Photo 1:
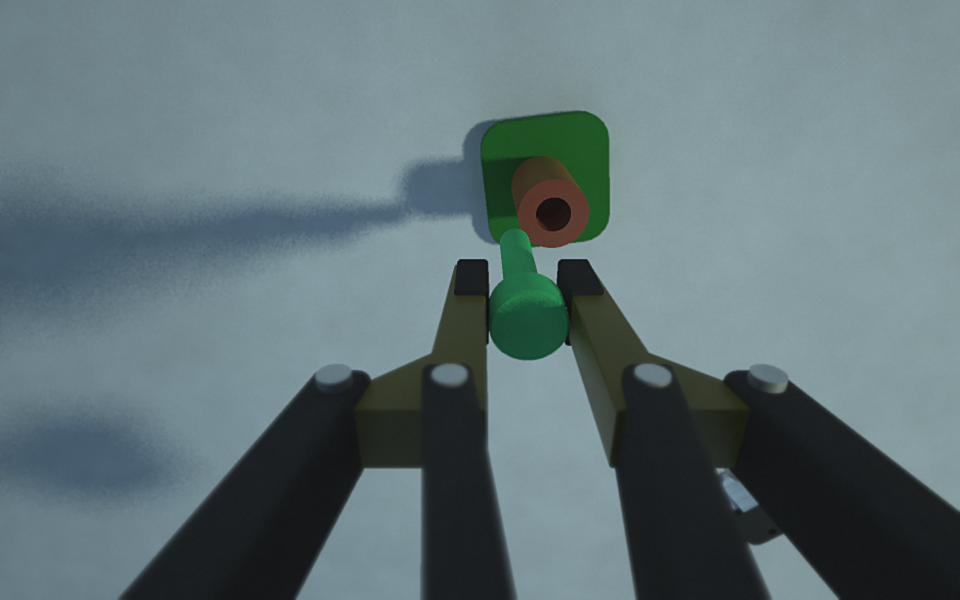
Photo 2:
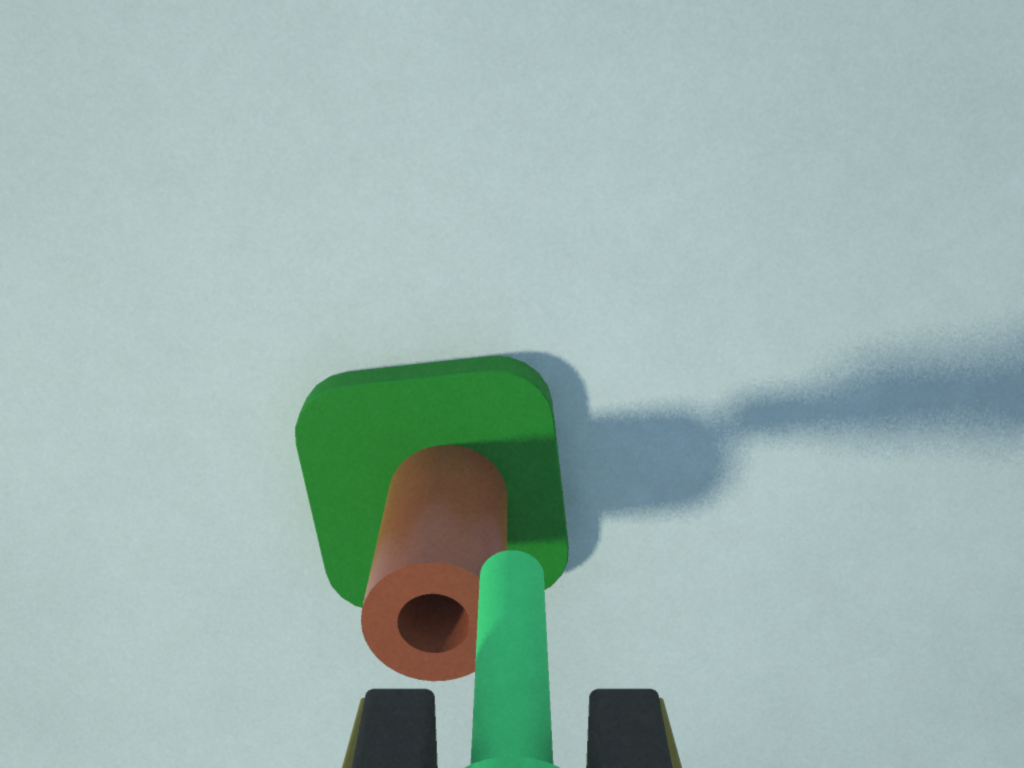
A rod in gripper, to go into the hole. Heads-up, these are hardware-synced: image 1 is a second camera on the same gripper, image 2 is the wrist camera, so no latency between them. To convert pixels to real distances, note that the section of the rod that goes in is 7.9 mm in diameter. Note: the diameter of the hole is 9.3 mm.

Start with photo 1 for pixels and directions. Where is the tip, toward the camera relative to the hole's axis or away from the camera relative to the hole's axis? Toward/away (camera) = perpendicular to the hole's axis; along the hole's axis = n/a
away
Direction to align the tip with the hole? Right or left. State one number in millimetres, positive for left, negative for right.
-11.9
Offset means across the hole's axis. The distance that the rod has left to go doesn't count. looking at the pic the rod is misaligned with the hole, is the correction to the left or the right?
to the right
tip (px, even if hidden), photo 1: (514, 242)
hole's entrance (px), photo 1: (553, 214)
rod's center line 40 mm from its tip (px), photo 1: (526, 311)
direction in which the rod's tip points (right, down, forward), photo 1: [0.00, -0.44, 0.90]
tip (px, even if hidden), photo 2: (511, 574)
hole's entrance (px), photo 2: (433, 623)
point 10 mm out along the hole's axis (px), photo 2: (427, 676)
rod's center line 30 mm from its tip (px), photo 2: (511, 754)
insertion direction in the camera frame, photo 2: [0.00, -0.41, 0.91]
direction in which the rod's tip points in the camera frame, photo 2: [0.00, -0.41, 0.91]
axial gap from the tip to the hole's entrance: 0.1 mm
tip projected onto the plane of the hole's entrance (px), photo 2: (511, 574)
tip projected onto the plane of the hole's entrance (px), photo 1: (514, 242)
